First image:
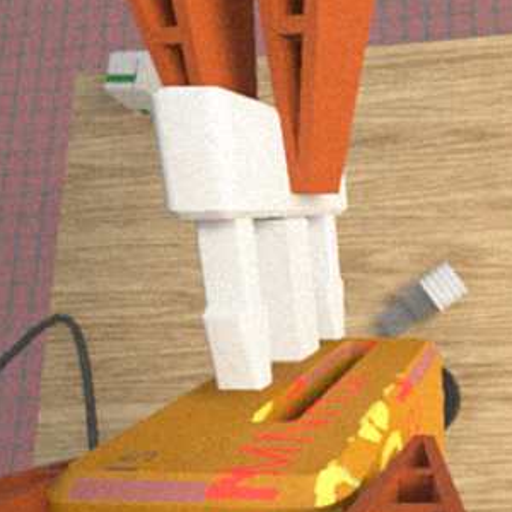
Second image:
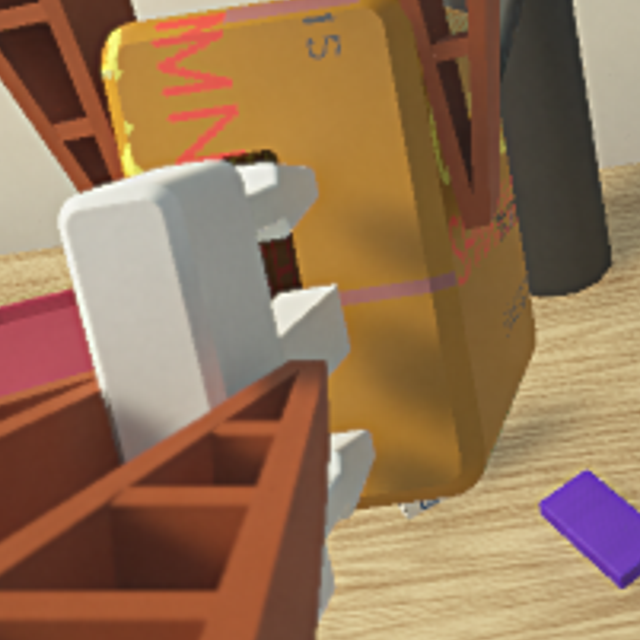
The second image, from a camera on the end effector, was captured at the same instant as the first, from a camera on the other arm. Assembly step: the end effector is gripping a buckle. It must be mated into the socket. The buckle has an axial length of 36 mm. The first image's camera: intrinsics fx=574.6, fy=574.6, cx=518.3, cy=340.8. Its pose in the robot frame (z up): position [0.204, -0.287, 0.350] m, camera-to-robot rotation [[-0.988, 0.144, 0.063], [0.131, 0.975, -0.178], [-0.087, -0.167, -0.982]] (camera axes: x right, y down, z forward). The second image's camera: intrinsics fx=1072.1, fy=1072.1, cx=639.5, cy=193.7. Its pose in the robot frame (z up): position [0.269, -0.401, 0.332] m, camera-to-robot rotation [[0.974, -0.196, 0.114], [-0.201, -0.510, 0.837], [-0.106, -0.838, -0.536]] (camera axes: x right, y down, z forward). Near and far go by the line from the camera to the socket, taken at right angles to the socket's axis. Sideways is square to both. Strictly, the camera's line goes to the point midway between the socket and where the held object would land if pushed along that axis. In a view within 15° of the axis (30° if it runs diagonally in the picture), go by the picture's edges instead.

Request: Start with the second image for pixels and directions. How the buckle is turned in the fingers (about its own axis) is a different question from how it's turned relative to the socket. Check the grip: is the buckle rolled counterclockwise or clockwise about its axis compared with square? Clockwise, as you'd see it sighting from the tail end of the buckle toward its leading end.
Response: counterclockwise

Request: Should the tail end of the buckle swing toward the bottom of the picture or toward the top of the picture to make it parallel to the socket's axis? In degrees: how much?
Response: up, 2.7°

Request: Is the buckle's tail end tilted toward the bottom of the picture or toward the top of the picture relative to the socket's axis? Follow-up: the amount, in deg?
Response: down, 2.7°

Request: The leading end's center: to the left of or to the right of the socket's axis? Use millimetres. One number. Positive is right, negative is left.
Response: 5.2

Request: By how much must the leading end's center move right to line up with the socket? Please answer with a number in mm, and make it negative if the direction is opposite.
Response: -5.2

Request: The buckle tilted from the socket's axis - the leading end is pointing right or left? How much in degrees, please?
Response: left, 1.0°
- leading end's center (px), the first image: (291, 357)
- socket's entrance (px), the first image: (325, 373)
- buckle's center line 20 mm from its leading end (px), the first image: (278, 228)
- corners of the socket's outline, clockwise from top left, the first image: (245, 421), (345, 341), (379, 341), (295, 422)
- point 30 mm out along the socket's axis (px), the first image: (304, 177)
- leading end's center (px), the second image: (317, 320)
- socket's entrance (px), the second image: (278, 320)
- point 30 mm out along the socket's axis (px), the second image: (150, 407)
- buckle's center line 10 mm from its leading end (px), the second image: (287, 349)
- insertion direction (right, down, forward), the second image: [0.01, -0.12, 0.99]
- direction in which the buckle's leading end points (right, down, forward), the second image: [0.00, -0.17, 0.99]
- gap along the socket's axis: 2.7 mm
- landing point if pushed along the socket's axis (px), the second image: (325, 315)
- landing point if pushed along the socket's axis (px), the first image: (293, 373)
